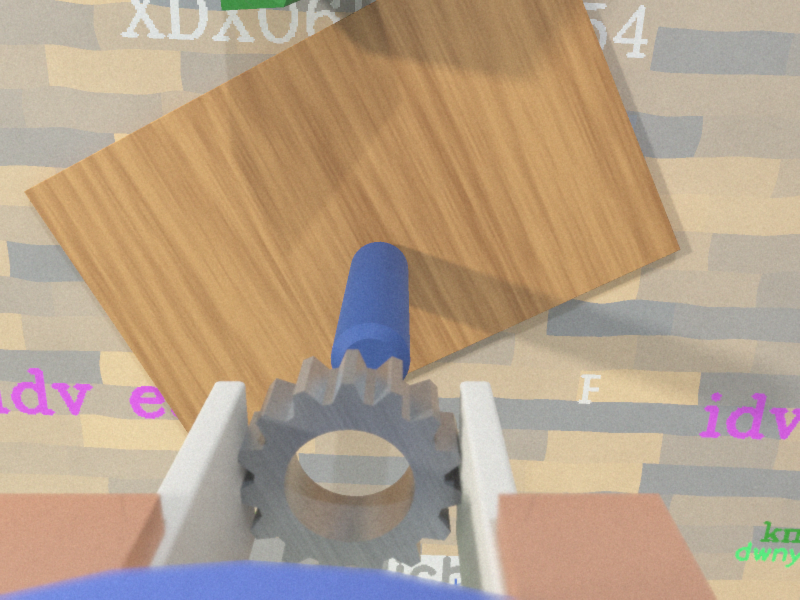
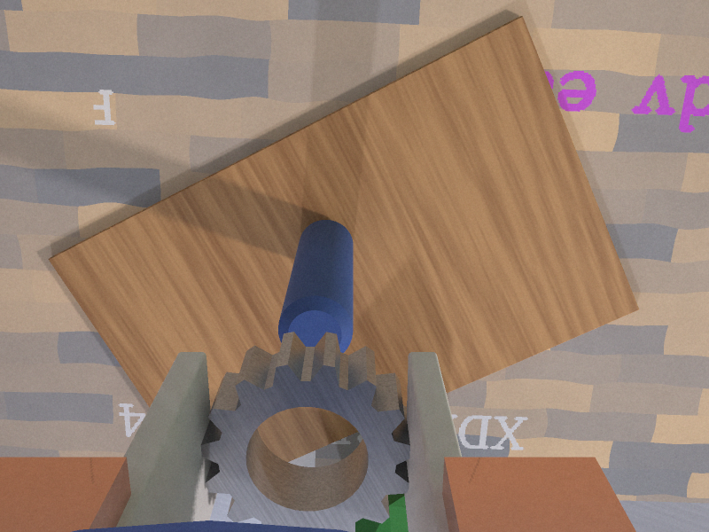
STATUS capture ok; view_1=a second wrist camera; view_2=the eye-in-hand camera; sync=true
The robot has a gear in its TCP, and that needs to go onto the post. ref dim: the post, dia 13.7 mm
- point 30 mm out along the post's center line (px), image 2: (303, 426)
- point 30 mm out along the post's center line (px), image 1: (360, 461)
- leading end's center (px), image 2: (311, 420)
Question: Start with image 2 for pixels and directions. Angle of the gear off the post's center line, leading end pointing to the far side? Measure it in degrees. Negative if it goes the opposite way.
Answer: 0
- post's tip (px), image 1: (370, 364)
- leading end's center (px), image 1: (354, 445)
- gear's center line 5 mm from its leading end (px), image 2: (309, 439)
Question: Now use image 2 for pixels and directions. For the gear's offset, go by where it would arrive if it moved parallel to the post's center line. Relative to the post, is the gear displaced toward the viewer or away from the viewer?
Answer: Away from the viewer
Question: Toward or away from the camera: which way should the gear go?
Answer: Toward the camera
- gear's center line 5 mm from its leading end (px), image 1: (352, 465)
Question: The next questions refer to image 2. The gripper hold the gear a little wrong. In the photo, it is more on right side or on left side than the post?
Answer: Right side
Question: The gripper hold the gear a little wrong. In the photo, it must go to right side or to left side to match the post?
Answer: Left side
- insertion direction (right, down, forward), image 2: [0.00, -0.33, 0.94]
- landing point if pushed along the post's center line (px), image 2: (320, 339)
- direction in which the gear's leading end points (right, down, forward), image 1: [0.00, -0.33, 0.94]
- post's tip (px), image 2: (314, 335)
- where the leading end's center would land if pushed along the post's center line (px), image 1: (364, 360)
